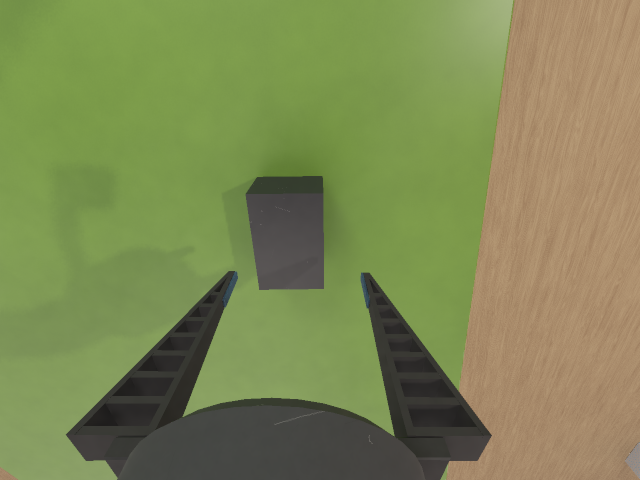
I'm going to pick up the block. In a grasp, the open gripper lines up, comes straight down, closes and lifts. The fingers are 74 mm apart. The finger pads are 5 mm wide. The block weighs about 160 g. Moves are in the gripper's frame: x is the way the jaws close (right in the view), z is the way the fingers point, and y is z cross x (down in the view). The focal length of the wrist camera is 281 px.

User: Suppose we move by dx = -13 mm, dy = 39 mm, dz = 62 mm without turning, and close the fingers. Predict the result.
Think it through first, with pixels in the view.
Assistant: Open fingertips: [246, 268] and [332, 269]
Their height above the table: 22 mm
Way in: clear.
The fingers overlap it by 20 mm from their tips.
Width at the pads: 52 mm
Once gripped, the pads press on it head-on.
Weight: about 160 g
Center of mass: [290, 233], 35 mm horizontally from the middle of where it's gripped
The pads can hold that.
Answer: It's held firmly, and lifts cleanly.

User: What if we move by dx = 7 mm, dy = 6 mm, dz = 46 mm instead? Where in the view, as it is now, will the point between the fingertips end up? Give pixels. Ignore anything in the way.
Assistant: [312, 245]

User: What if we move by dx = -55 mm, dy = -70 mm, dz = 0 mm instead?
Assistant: [181, 155]
